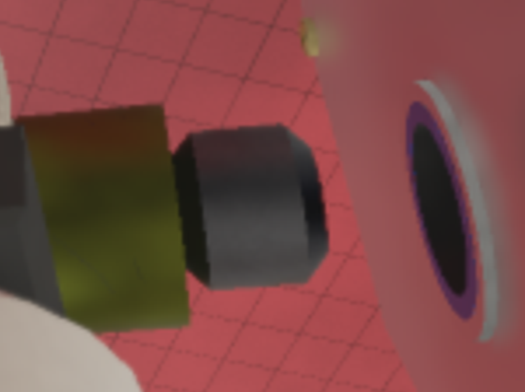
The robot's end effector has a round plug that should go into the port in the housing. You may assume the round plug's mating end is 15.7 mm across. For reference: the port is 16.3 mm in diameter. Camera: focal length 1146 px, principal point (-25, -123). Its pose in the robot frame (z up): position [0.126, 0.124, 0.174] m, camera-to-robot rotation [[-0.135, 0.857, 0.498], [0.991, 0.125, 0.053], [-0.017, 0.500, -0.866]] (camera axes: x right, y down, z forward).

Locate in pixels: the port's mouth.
(438, 207)

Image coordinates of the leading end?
(316, 199)

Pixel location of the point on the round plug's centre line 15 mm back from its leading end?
(166, 212)

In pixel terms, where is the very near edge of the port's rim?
(459, 206)

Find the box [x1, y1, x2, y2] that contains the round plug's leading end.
[305, 144, 328, 256]

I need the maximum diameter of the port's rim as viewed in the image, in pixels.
178

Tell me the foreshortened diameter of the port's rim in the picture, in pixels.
39

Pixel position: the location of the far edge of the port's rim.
(420, 209)

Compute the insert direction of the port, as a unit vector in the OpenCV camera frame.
[0.98, -0.15, -0.11]

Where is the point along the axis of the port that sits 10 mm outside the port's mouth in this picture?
(333, 220)

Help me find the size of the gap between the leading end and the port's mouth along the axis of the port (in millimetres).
10.9

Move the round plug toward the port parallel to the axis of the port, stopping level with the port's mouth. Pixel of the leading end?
(427, 186)

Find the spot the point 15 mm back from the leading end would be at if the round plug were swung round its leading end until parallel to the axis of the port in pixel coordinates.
(167, 218)

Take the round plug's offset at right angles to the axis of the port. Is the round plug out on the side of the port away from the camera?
Yes

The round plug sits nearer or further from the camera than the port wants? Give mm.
Further, 2.7 mm.

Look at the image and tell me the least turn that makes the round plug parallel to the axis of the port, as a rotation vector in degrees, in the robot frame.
[-1, 0, 1]

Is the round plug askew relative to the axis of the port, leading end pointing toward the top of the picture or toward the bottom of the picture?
down

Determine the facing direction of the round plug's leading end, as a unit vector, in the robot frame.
[-0.29, 0.96, 0.03]

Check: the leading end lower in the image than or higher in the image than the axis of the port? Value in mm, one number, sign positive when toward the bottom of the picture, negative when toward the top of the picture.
-2.1

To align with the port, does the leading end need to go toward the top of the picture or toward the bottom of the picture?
down

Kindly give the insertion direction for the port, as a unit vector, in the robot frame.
[-0.32, 0.95, 0.00]

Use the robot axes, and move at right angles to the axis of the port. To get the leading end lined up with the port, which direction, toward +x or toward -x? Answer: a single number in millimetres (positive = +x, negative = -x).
-0.5

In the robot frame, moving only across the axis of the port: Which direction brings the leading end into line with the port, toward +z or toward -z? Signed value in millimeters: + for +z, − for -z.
3.4
